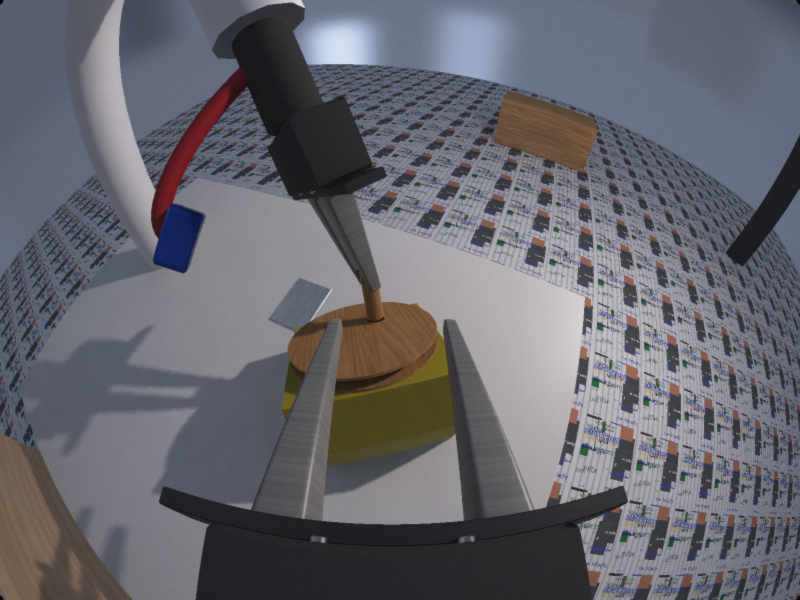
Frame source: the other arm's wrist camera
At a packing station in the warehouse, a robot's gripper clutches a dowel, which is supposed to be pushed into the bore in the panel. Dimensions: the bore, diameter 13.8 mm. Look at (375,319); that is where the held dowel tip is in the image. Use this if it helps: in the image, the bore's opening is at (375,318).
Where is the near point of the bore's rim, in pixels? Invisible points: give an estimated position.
(376,322)

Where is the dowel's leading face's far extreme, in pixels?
(375,316)

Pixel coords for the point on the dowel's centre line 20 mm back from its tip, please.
(371,295)

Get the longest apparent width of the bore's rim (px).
17 px

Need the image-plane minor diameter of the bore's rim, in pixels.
7 px

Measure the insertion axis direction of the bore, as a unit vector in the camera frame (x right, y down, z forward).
[0.12, 0.92, 0.38]

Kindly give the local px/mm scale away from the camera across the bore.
0.5

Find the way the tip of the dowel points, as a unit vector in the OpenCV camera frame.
[0.12, 0.92, 0.38]

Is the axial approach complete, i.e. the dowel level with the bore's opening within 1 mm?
yes

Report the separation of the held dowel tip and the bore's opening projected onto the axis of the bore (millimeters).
0.6 mm

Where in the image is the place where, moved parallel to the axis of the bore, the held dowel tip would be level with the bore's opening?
(375,319)

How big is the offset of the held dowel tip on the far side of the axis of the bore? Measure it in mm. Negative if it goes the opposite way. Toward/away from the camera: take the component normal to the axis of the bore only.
-1.7

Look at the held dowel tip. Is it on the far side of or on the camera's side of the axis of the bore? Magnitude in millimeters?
camera's side, 1.7 mm

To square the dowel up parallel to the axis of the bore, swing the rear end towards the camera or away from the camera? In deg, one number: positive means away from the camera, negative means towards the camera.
0

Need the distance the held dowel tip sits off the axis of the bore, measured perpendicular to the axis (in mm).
1.7 mm
